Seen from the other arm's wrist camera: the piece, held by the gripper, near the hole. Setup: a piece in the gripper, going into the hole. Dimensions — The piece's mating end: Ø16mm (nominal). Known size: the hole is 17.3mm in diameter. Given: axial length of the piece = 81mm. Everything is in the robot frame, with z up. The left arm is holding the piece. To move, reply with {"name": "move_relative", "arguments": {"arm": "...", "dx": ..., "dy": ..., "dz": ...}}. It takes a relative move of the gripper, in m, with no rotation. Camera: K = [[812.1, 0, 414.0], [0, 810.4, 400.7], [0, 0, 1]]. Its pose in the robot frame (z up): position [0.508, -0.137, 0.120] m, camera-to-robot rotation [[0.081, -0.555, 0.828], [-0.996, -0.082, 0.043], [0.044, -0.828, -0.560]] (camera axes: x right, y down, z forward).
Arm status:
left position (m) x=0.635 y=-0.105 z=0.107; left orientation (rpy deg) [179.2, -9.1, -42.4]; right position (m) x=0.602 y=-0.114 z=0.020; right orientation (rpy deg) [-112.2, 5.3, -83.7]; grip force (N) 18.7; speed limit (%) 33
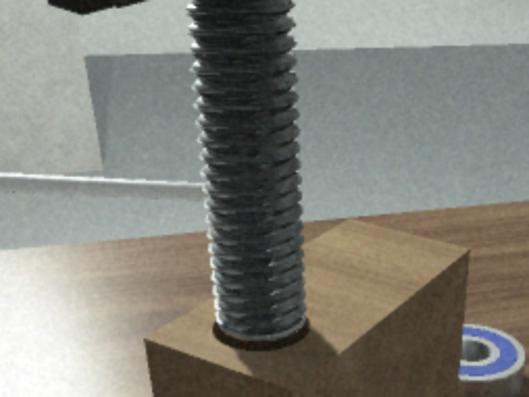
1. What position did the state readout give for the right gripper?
x=0.602 y=-0.114 z=0.020

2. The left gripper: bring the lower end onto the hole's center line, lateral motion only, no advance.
{"name": "move_relative", "arguments": {"arm": "left", "dx": 0.000, "dy": 0.000, "dz": 0.000}}
